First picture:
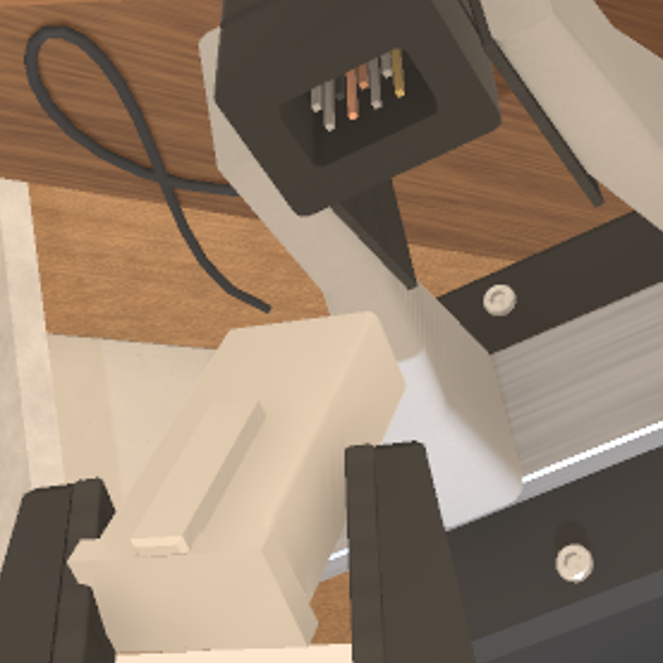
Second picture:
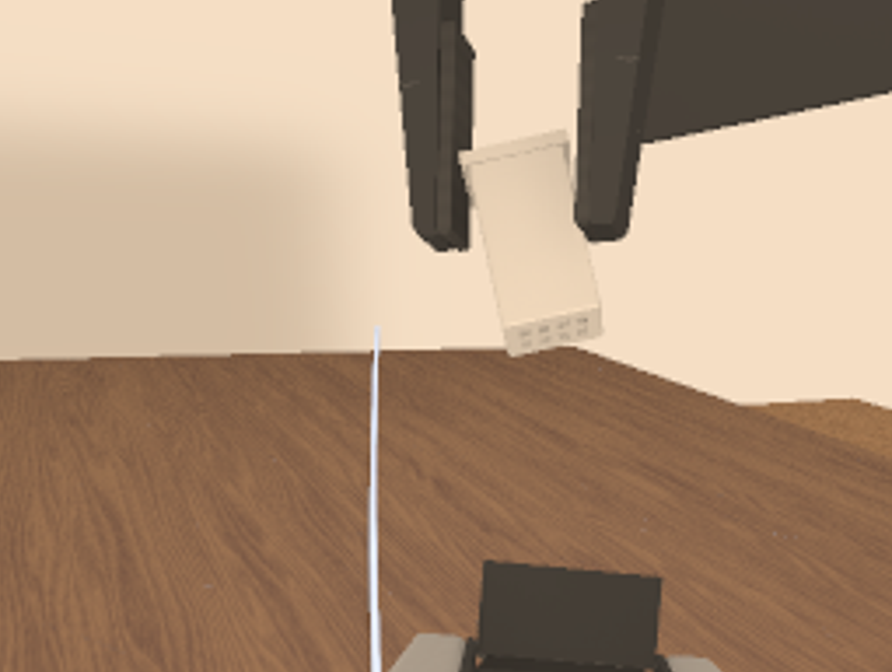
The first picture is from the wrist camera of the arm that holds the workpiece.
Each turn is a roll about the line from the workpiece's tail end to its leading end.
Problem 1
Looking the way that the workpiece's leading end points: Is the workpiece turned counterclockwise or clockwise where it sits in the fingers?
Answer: Counterclockwise

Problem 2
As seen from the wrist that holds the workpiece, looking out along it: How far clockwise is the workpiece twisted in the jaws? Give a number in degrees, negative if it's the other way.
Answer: -12

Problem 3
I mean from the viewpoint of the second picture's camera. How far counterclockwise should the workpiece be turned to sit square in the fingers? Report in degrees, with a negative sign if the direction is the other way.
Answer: 12
